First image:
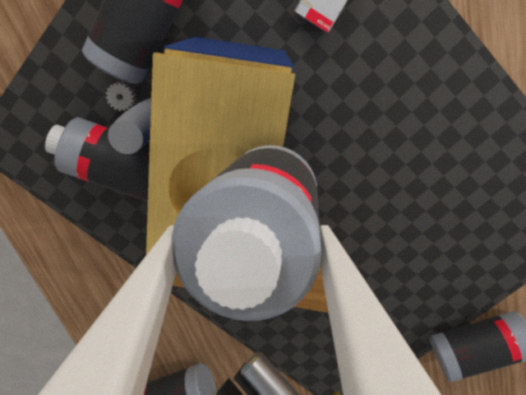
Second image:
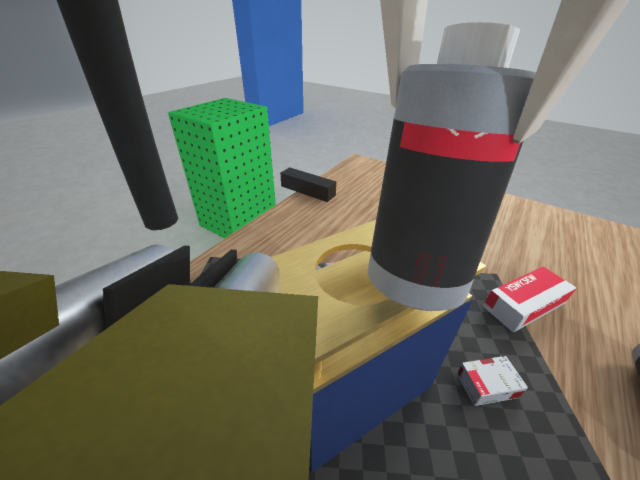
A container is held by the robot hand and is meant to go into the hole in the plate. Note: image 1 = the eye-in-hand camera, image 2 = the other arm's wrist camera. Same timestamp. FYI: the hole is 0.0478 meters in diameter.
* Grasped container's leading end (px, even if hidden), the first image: (271, 190)
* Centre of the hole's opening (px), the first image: (212, 191)
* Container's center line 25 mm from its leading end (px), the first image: (266, 202)
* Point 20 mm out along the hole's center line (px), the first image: (208, 207)
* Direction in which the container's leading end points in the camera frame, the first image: [0.11, -0.23, 0.97]
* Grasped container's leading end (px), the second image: (415, 281)
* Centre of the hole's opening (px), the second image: (357, 271)
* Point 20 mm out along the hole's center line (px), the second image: (360, 242)
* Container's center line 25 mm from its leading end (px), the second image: (427, 234)
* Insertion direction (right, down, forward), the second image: [-0.02, 0.79, 0.61]
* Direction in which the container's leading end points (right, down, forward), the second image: [-0.08, 0.90, 0.43]
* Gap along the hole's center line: 13.0 mm
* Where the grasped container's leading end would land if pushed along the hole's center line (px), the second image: (409, 300)
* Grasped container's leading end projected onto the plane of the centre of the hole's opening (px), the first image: (270, 181)
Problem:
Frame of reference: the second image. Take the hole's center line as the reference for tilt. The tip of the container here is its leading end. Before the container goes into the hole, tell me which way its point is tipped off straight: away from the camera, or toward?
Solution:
Toward
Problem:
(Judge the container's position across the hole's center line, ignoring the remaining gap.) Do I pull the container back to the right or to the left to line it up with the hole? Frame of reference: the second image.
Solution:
left
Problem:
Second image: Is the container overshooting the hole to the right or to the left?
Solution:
right
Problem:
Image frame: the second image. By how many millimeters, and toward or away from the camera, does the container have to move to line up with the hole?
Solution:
12.4 mm away from the camera.
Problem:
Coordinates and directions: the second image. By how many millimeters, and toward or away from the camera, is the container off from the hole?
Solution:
12.4 mm toward the camera.
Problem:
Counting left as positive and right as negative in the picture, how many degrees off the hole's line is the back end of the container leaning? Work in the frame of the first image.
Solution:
8°
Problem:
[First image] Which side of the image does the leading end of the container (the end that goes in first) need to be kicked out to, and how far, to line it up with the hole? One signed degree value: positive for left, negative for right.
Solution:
8°
